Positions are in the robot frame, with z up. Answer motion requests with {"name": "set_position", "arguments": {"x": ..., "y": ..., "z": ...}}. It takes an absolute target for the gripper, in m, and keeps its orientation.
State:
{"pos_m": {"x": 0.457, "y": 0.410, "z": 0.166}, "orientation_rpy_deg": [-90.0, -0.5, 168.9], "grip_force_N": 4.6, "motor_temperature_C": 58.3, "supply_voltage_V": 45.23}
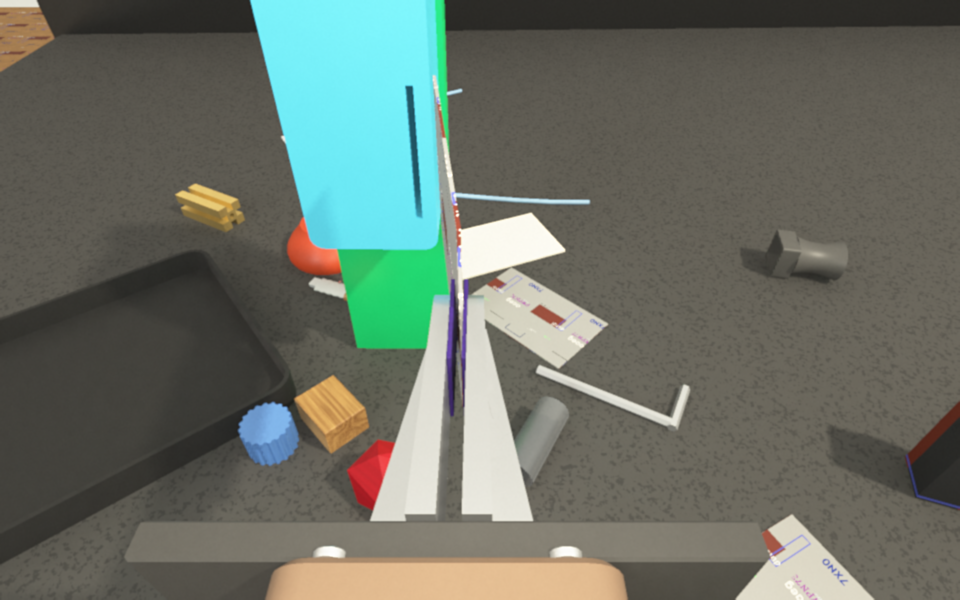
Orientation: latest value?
[-90.0, -0.5, 168.9]
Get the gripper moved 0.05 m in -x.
{"name": "set_position", "arguments": {"x": 0.407, "y": 0.410, "z": 0.166}}
